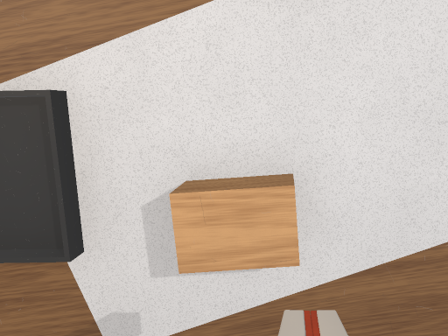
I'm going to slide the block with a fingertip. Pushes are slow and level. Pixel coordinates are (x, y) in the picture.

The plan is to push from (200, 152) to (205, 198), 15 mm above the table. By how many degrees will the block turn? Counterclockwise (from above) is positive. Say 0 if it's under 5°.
12
